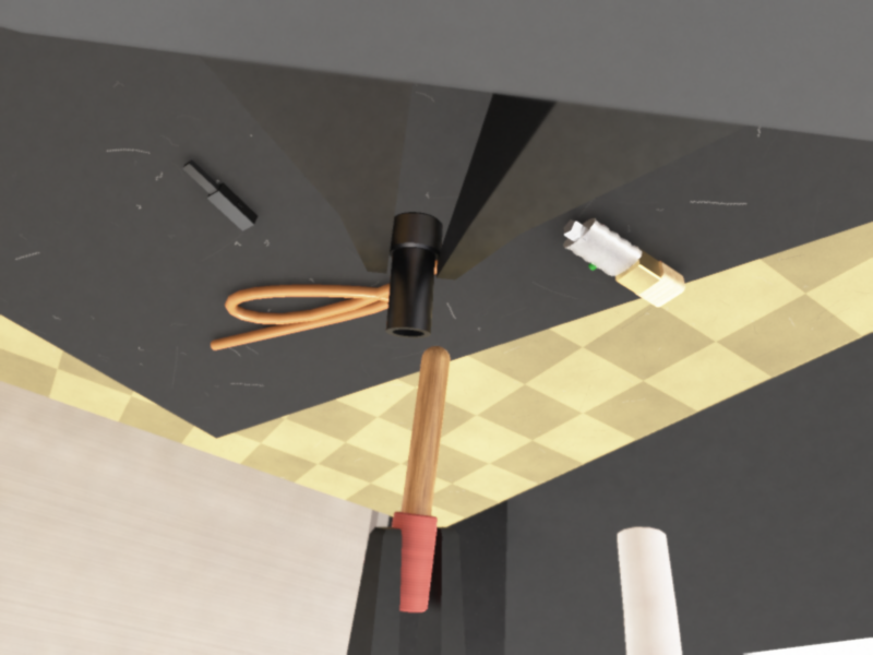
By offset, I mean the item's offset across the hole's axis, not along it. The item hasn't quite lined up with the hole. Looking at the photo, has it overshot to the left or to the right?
It has overshot to the right.
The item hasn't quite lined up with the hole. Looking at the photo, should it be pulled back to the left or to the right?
It should be pulled back to the left.
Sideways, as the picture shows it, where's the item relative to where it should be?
Too far right
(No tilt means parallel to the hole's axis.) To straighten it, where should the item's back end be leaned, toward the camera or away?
It should be leaned away from the camera.
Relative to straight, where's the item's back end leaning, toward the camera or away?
It's leaning toward the camera.
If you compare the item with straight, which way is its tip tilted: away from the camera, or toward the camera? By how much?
Away from the camera, 3.5 degrees
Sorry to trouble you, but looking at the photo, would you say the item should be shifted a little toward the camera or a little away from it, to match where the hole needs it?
toward
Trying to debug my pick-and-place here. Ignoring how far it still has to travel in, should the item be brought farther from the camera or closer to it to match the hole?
Closer
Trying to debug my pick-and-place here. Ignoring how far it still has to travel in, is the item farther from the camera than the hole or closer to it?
Farther
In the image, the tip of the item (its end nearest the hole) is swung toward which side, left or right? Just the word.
right
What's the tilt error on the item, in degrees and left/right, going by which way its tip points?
3.8° right
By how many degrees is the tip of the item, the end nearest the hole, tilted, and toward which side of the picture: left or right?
3.8° to the right
